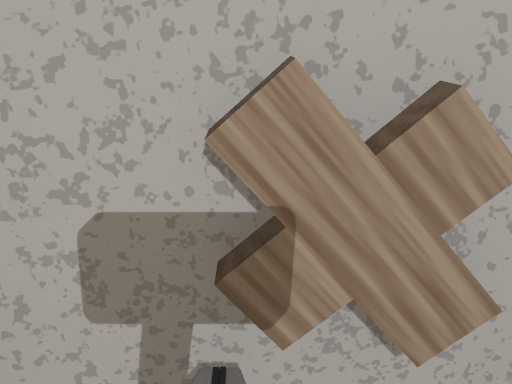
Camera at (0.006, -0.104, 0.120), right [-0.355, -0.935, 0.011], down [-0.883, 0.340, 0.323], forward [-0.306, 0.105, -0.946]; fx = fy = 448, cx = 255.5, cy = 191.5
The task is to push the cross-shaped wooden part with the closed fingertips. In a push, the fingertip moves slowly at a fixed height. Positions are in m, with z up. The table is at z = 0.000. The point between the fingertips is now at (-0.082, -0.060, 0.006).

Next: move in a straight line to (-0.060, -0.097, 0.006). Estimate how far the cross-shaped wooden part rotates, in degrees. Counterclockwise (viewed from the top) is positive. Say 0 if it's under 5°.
0

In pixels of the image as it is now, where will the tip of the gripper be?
(308, 275)

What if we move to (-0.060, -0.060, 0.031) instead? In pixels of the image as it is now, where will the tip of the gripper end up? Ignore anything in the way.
(178, 377)
